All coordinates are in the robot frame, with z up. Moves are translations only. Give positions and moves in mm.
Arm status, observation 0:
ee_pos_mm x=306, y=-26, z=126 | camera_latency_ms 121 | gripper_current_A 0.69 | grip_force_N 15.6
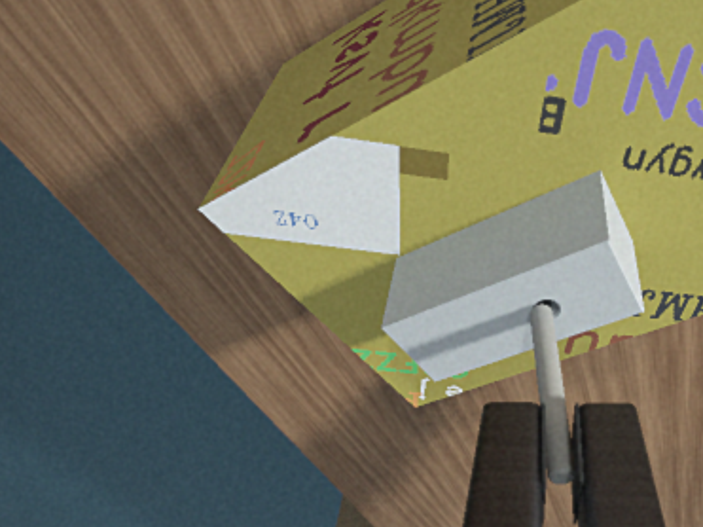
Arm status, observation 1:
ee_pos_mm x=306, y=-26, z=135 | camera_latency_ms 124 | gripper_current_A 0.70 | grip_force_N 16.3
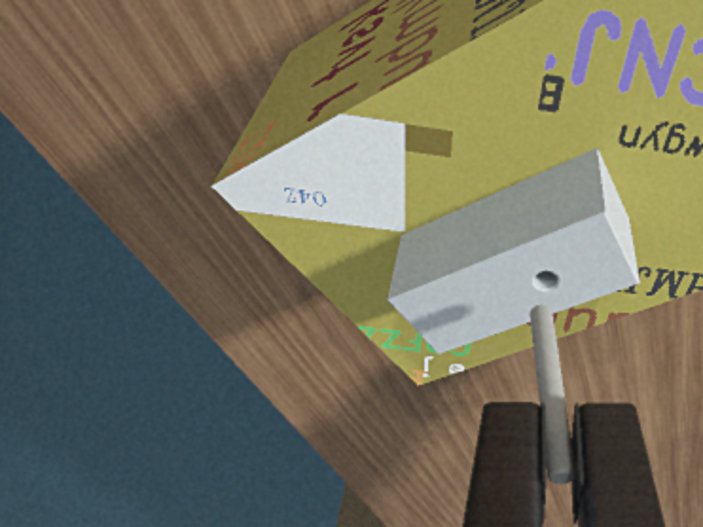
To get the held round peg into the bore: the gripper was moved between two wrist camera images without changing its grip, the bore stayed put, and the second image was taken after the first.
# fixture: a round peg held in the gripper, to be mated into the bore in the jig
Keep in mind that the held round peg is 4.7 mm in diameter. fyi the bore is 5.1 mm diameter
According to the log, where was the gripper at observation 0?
x=306, y=-26, z=126
